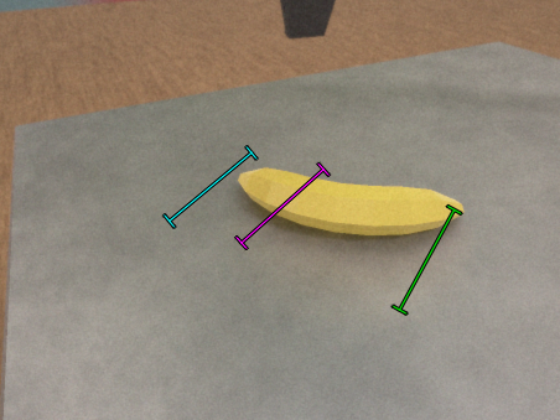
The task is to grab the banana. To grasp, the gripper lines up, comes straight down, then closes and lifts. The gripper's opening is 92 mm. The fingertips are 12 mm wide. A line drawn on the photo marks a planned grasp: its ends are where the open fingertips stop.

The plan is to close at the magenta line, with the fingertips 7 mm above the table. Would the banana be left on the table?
No
